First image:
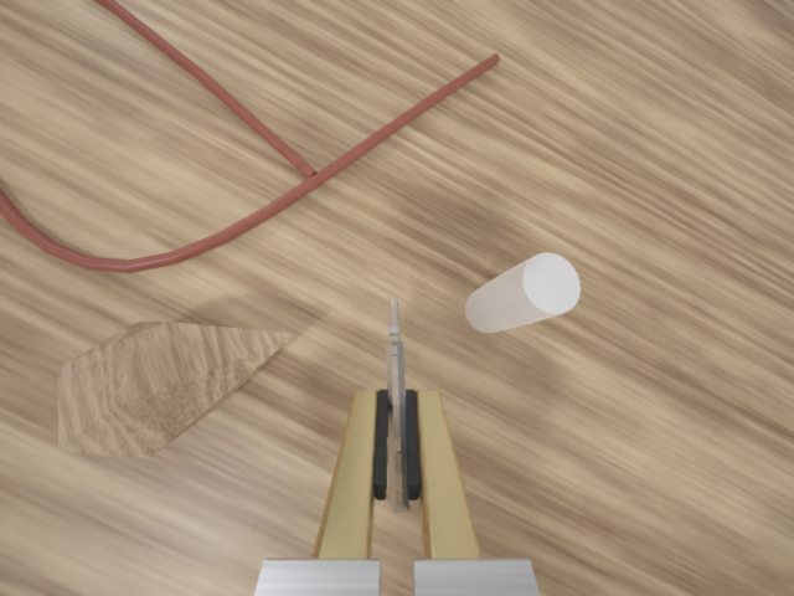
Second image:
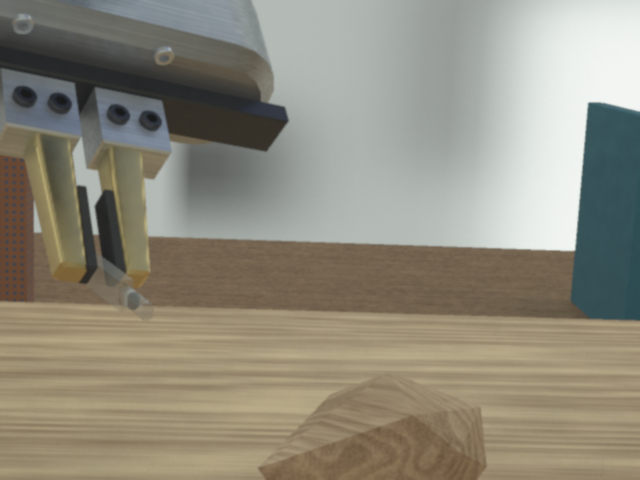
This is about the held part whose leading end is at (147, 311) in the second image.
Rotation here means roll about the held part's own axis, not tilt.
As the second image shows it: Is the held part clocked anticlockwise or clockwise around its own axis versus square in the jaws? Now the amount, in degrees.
anticlockwise, 13 degrees
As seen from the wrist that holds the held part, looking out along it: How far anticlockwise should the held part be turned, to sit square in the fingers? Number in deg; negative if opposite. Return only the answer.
+13
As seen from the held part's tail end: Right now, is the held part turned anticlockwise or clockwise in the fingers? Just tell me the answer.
clockwise
